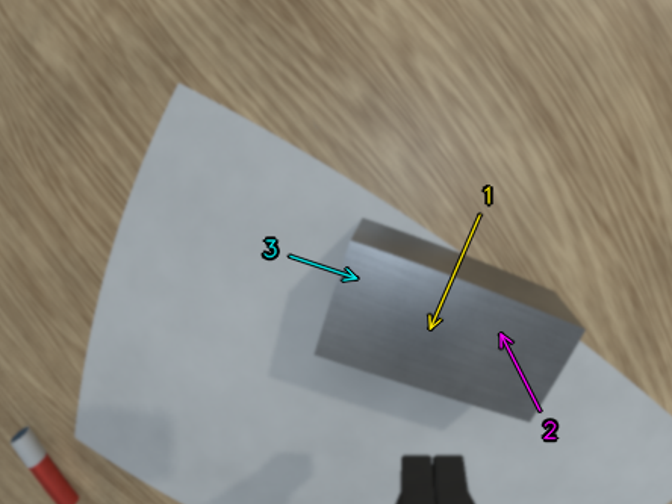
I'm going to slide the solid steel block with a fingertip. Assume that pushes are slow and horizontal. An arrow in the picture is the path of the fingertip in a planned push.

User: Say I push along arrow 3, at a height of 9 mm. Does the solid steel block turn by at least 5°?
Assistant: No
